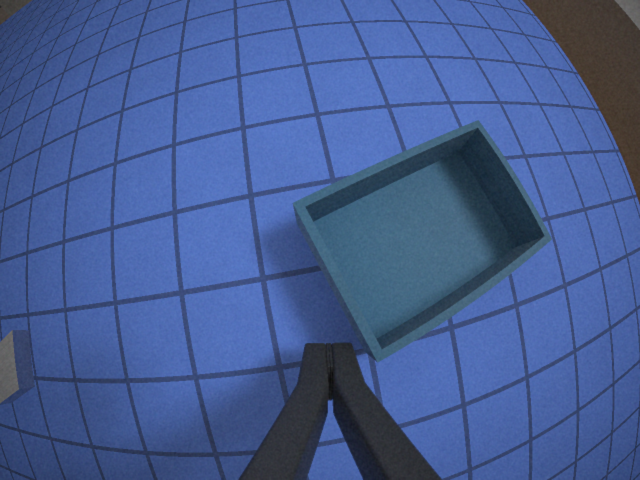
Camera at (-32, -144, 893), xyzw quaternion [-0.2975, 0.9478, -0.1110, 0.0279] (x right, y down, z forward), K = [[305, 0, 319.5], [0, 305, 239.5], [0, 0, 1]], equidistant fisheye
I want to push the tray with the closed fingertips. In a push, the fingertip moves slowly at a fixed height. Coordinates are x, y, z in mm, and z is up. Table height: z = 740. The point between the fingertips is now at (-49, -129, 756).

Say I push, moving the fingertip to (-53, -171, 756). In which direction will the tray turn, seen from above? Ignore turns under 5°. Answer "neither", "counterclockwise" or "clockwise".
neither
